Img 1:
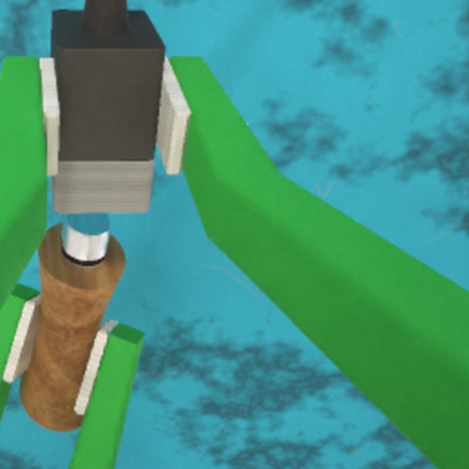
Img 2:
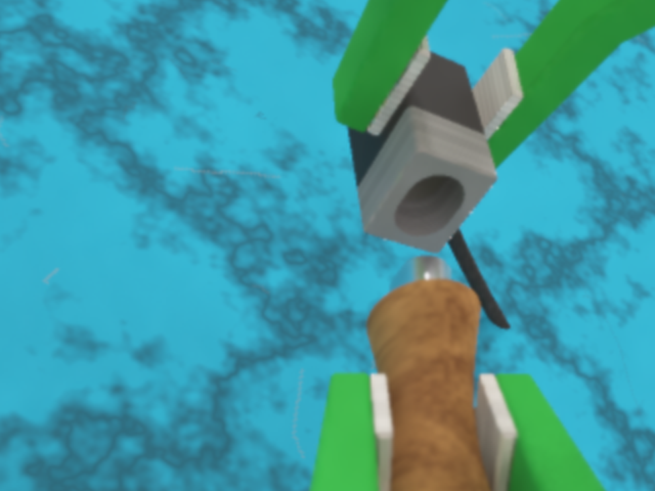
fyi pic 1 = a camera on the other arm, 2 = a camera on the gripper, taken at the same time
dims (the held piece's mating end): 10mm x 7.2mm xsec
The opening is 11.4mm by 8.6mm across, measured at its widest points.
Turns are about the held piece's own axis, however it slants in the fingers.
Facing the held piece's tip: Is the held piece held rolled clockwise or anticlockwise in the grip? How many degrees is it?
25.6° anticlockwise
